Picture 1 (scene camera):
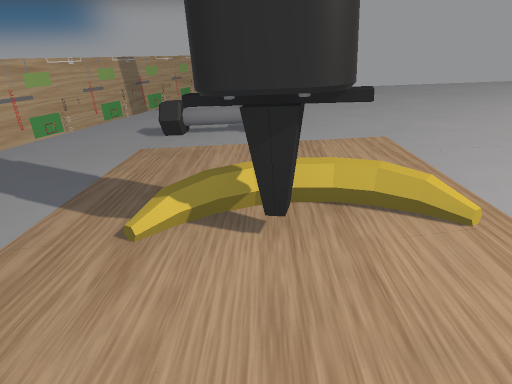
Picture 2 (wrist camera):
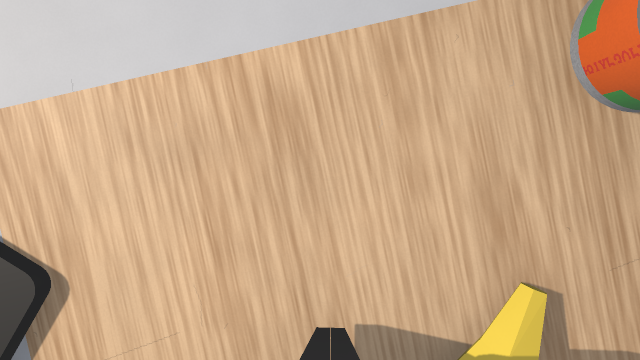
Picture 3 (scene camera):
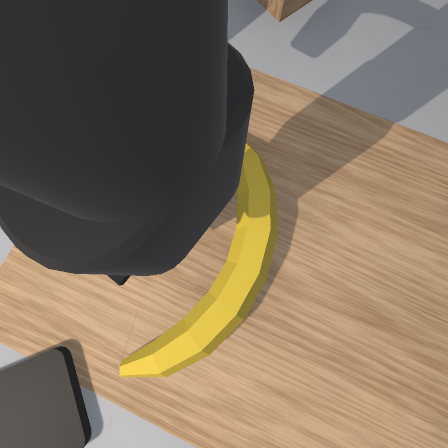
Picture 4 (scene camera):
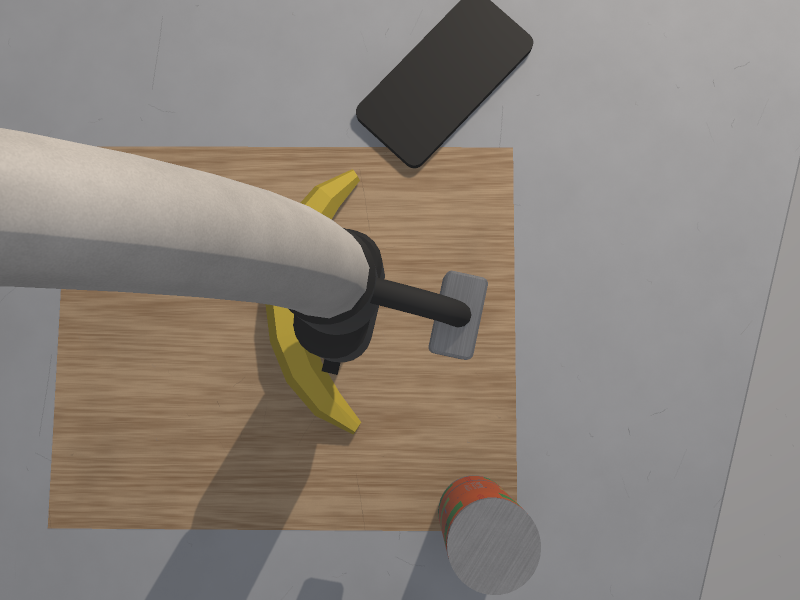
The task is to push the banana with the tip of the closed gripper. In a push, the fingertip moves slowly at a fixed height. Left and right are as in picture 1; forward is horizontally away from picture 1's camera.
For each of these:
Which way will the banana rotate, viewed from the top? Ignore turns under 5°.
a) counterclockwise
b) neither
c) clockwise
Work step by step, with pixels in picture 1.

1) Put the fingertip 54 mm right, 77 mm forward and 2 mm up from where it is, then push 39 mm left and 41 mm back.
Center of mass: [293, 187]
Path: [343, 163] to [299, 185]
Looking along the push, its line passes 3 mm left of the center of mass.
The fingertip meets that side 35° from head-on, so it slides along it, and the force ends up left of the center of mass.
That turns it clockwise.
Answer: c
